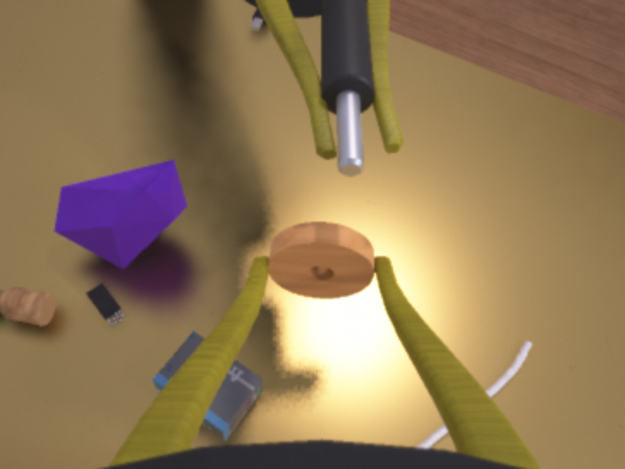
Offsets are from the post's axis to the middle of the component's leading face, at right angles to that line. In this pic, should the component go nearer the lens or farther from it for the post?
Nearer

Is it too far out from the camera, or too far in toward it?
Too far out from the camera, 31.3 mm.

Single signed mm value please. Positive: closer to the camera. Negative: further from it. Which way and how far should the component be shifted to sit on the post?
31.3

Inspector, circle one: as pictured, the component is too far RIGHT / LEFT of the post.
Left

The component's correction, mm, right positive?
7.7 mm

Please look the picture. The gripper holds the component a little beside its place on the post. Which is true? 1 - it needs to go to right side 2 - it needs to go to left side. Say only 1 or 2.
1

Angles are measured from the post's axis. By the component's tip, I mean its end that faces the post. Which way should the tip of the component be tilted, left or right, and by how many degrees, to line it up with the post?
Left, 3 degrees

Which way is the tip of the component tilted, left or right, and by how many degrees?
Right, 3 degrees
